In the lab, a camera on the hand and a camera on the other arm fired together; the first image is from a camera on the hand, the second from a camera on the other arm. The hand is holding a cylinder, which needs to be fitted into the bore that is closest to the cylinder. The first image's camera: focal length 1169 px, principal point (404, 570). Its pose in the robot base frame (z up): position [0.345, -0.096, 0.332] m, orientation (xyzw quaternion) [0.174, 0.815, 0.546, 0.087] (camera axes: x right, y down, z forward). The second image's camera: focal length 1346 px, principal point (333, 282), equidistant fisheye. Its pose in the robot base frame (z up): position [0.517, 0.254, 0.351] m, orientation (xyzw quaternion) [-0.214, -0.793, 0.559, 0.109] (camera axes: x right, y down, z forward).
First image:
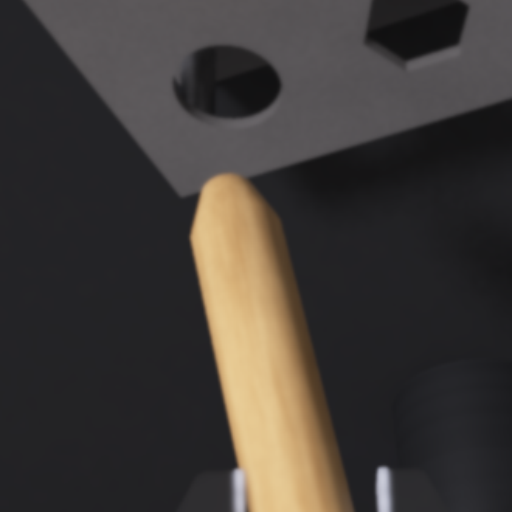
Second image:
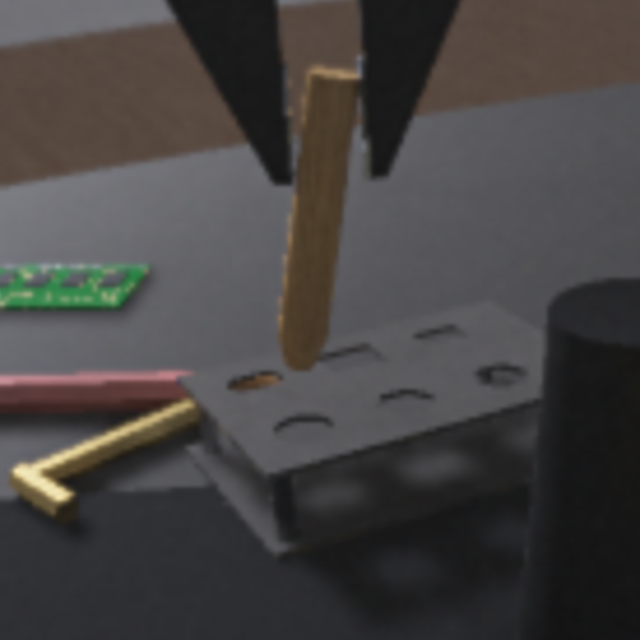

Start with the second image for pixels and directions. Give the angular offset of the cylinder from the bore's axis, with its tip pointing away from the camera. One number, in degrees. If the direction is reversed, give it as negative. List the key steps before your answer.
If it were straight, the cylinder would be seen about 66° from end-on
It's seen about 69° from end-on
Its tail end leans 69 - 66 = 3° further from the camera, so its tip points nearer to the camera
Final answer: -3
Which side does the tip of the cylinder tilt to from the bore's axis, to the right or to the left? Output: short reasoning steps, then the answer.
Tip at (299, 365)
50 mm back along its center line: (325, 144)
If it were straight, that would be at (281, 146)
The difference has a component of 44.7 px to the right
At about 4.77 px/mm, that's 44.7 / 4.77 = 9.4 mm
Its tail end leans asin(9.4 / 50) = 11° that way, so its tip points to the left
Final answer: left
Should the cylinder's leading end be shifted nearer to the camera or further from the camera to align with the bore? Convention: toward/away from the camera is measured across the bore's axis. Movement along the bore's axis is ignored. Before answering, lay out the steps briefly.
The second image: tip at (299, 365), bore at (304, 428)
The first image: tip at (227, 193), bore at (227, 88)
Let g be the gap along the axis, d the offset away from the second image's camera, and s the offset to the right in the second image
s ≈ 0.0 mm
In the second image it looks 14.0 mm out along the axis: 0.89 g + 0.45 d = 14.0
In the first image it looks 12.2 mm out along the axis: 0.7 g - 0.71 d - 0.08 s = 12.2
Solving: g = 16.3 mm, d = -1.1 mm
Final answer: further
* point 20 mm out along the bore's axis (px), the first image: (226, 211)
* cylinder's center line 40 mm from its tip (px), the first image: (289, 462)
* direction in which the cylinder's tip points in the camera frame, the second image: [-0.12, 0.95, 0.30]
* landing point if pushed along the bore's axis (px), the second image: (304, 430)
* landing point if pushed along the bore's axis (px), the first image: (228, 94)
